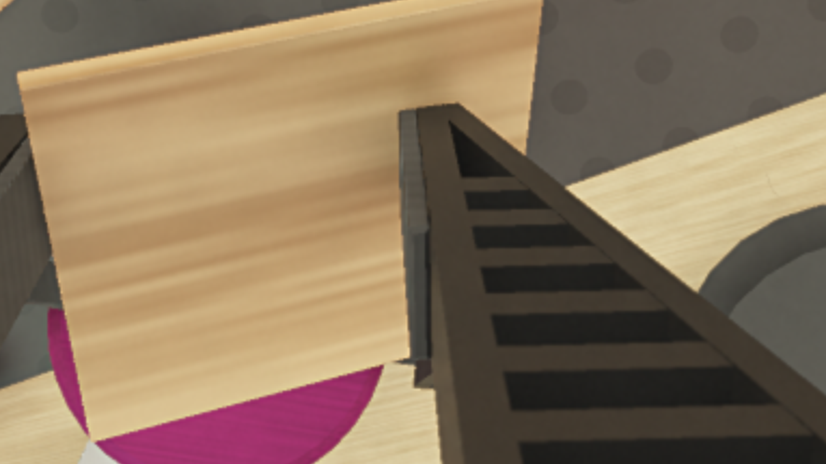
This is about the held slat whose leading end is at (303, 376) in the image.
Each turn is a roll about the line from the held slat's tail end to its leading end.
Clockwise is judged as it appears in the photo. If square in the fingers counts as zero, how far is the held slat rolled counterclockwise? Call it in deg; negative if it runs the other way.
18

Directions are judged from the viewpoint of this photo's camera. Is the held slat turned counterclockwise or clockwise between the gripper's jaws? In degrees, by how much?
18° counterclockwise

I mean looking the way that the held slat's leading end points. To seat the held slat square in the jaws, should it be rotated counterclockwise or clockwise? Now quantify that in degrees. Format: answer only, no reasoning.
18° clockwise
